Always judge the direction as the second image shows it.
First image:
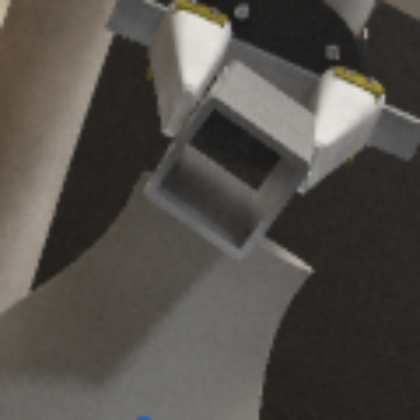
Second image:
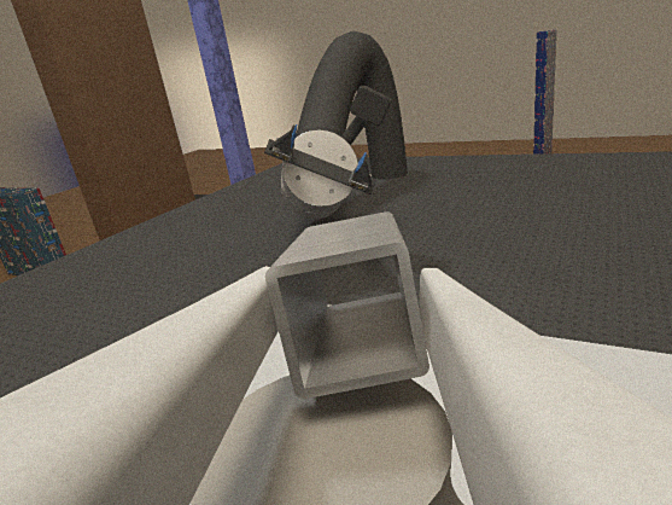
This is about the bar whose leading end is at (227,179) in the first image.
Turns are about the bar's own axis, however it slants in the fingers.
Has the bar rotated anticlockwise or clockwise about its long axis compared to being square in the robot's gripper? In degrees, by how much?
12 degrees anticlockwise
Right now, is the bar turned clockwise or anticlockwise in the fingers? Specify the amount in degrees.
12 degrees anticlockwise
